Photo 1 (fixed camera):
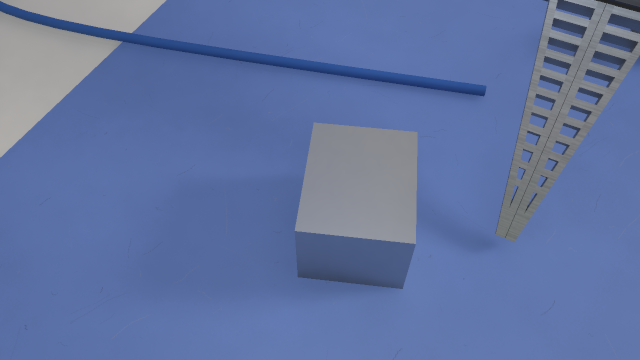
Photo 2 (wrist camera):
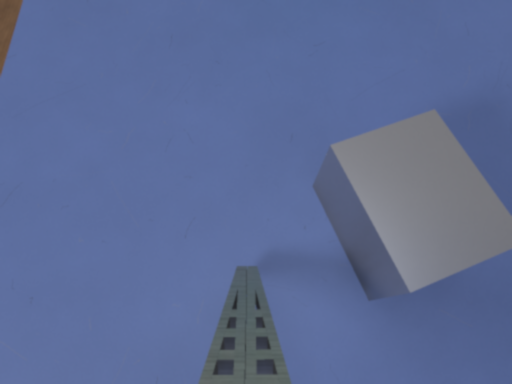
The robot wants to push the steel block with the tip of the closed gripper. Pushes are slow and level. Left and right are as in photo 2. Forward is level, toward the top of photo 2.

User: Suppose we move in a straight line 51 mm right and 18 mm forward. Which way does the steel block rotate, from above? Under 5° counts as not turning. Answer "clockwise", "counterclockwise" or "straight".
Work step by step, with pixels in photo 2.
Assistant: The push goes from (247, 272) to (359, 233).
In photo 2, it goes mostly right.
The center of mass is at (400, 208). Projected to the push's height, it's at (387, 218).
The push's line passes through the center of mass.
Pushing right, through the center of mass, slides it with almost no turn.
Answer: straight
